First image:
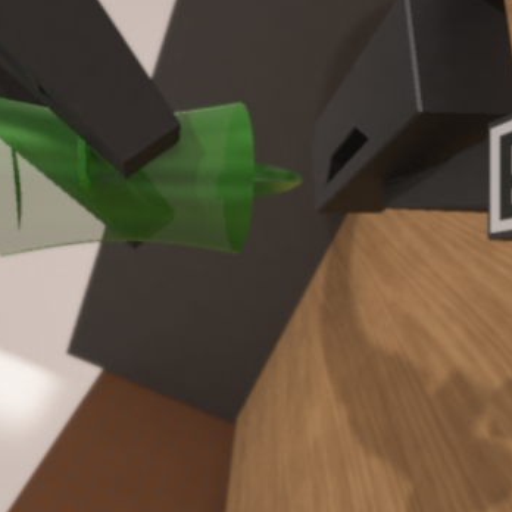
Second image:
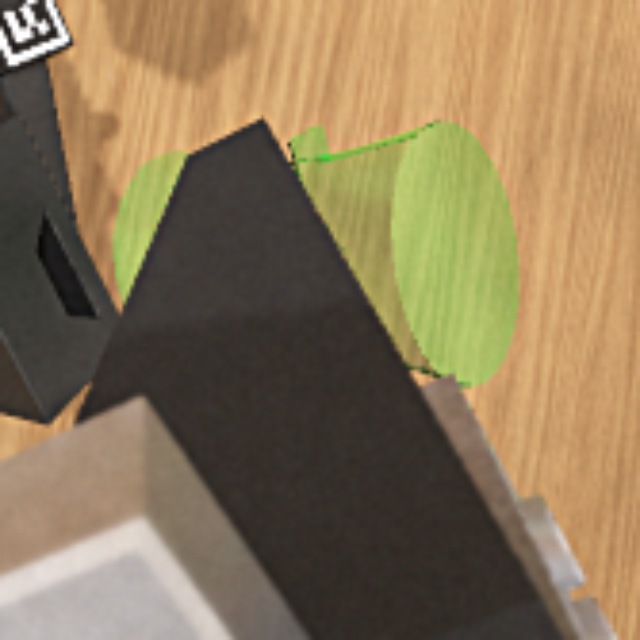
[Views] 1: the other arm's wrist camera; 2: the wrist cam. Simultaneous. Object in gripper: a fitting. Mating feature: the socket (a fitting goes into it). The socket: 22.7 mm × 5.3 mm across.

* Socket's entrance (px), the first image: [343, 153]
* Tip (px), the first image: [295, 181]
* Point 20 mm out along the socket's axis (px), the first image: [255, 152]
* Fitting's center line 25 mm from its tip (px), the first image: [180, 181]
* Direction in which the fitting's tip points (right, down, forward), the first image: [0.99, -0.03, 0.14]
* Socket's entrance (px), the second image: [63, 274]
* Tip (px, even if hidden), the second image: [130, 251]
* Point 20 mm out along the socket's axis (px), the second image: [140, 278]
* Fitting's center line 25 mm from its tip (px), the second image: [240, 250]
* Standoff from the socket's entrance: 11.7 mm
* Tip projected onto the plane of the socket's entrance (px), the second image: [87, 250]
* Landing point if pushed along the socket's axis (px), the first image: [346, 182]
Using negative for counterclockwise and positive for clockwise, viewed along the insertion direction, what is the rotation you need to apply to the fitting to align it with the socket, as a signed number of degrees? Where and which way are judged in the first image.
-11.6°
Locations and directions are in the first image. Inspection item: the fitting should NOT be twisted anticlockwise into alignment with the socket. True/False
False
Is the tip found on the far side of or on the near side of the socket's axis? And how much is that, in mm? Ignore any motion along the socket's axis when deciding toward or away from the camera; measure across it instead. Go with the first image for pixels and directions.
3.2 mm to the near side
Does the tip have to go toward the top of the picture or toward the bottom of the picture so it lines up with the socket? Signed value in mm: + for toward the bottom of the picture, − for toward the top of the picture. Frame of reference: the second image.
4.4
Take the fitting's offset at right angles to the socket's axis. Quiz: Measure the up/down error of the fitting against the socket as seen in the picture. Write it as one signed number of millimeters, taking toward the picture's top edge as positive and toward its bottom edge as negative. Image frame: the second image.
+4.4 mm
